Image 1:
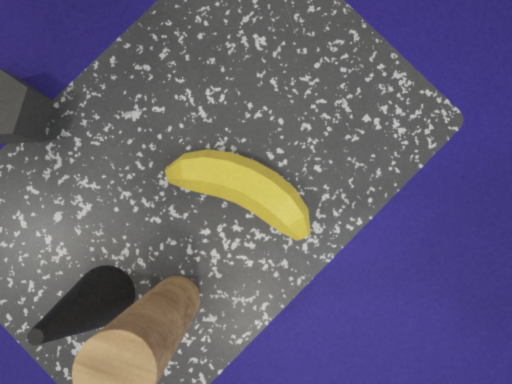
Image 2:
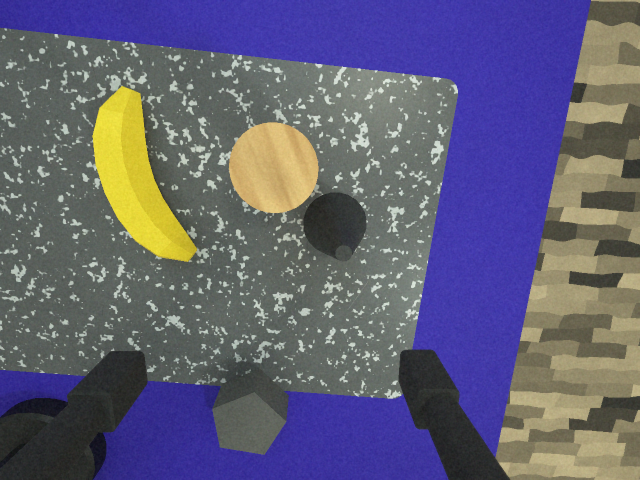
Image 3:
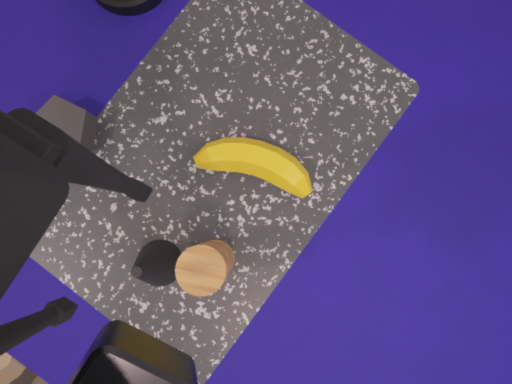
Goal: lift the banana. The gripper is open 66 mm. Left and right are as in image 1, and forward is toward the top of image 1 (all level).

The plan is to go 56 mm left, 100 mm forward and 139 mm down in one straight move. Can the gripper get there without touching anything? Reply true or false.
true
